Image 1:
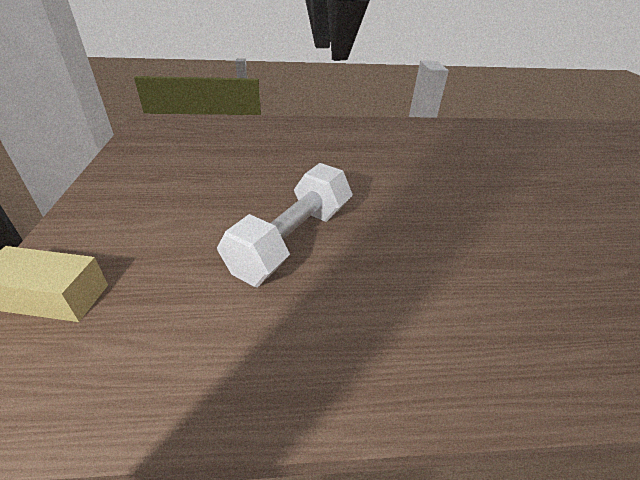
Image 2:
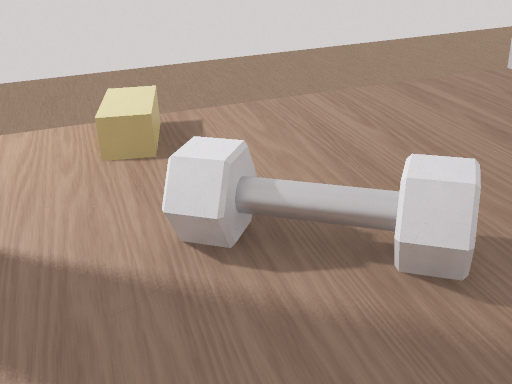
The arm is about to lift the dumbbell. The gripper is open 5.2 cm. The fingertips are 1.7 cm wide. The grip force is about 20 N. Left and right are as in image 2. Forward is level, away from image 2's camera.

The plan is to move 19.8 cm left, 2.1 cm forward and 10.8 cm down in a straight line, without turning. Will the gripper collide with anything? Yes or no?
No
